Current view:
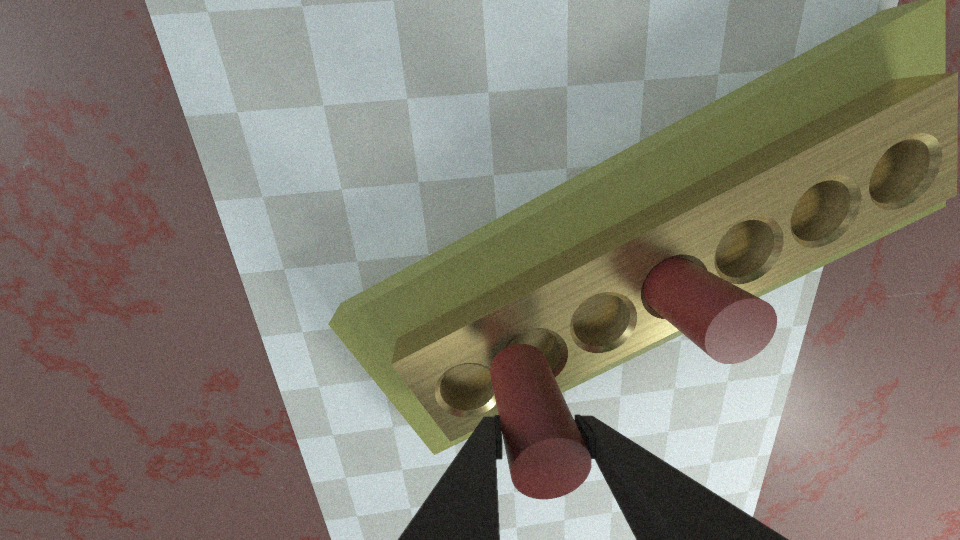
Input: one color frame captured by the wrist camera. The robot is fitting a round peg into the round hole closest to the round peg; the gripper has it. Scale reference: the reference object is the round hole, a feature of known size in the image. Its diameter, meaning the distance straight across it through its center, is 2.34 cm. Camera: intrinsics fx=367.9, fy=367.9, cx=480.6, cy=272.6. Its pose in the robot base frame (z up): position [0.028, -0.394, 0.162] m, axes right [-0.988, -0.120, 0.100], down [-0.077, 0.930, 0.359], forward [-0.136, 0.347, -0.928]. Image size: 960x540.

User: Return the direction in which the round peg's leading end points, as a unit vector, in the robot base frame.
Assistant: [0.00, 0.00, -1.00]
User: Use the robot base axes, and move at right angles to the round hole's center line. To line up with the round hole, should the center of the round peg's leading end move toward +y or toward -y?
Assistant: -y
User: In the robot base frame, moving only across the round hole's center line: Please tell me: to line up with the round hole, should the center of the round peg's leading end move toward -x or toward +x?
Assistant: -x
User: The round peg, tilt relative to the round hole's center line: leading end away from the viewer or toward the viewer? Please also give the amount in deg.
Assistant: 0 degrees
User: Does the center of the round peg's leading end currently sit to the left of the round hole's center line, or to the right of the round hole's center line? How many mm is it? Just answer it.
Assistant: left, 7.5 mm
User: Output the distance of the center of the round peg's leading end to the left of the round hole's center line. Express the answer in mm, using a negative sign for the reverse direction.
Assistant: 7.5
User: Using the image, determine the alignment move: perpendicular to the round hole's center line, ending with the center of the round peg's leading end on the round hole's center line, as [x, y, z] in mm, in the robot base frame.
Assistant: [-7.0, -2.7, 0.0]
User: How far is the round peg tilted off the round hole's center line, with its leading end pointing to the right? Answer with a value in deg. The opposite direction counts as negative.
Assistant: 0
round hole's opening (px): [534, 357]
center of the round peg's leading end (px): [518, 368]
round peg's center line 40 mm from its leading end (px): [545, 451]
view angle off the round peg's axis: 37 degrees
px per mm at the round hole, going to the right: 2.5
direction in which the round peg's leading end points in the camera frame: [-0.10, -0.36, 0.93]
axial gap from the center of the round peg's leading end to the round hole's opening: 4.1 mm
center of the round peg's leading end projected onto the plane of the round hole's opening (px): [516, 362]
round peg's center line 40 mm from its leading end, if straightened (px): [545, 451]
